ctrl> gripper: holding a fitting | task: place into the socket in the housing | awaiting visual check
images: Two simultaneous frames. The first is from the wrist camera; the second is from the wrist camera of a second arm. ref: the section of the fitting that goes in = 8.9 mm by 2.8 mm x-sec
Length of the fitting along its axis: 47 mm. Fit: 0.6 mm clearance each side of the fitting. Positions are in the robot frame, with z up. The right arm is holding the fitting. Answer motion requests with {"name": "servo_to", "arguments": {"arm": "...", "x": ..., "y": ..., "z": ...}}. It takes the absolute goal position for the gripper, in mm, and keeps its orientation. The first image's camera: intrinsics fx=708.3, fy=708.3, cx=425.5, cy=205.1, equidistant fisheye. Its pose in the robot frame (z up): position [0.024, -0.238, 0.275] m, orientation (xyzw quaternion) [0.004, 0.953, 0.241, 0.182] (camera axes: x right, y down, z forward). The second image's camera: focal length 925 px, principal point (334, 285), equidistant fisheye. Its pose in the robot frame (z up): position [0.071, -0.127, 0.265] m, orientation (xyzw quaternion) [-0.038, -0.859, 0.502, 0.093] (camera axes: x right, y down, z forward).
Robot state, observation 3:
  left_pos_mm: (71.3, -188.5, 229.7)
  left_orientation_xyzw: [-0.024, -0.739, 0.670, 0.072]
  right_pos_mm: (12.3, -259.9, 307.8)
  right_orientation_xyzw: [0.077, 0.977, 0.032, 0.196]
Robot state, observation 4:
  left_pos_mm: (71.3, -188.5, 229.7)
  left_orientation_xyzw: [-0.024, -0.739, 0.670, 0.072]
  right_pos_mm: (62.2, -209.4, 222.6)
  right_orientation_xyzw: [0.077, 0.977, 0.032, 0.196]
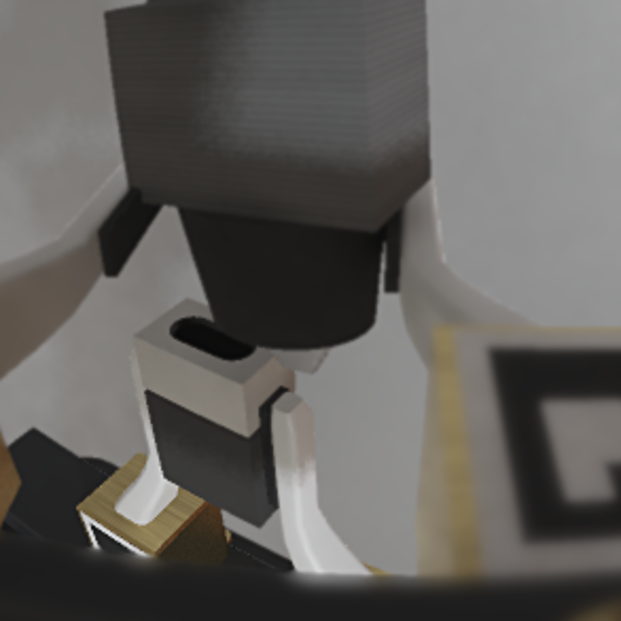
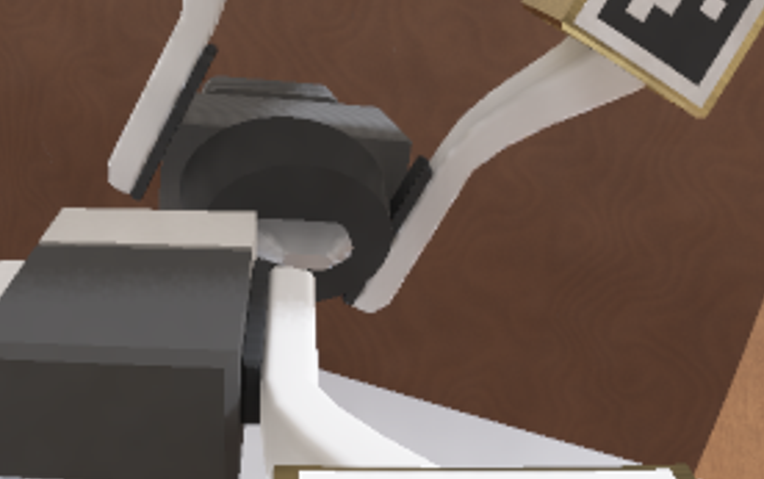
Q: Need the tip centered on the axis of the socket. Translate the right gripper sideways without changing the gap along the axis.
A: {"name": "servo_to", "arguments": {"arm": "right", "x": 73.9, "y": -210.9, "z": 221.4}}
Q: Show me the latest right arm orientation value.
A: [0.077, 0.977, 0.032, 0.196]
